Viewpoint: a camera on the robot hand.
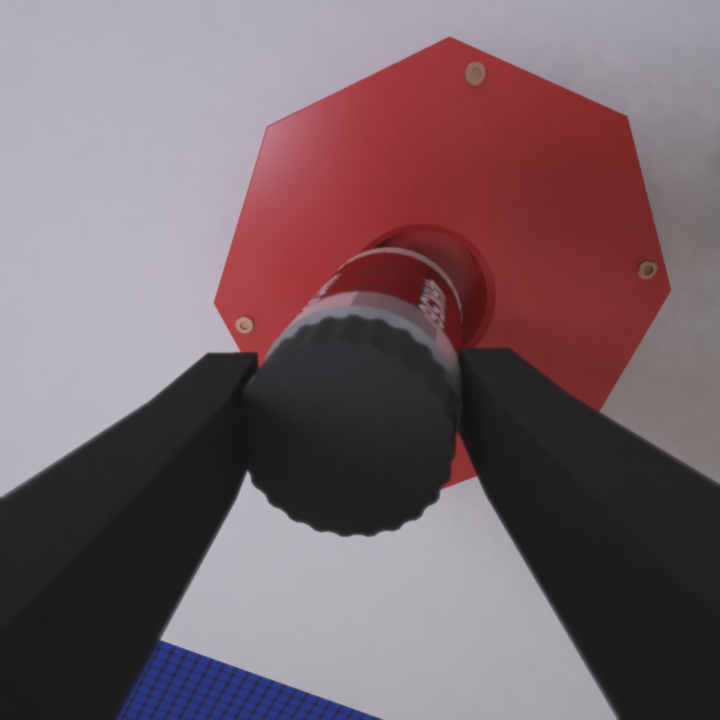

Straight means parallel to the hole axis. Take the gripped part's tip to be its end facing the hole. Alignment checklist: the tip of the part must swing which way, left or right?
left
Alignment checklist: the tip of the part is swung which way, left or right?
right
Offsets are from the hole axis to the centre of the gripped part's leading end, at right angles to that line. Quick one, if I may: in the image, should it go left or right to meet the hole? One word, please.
right
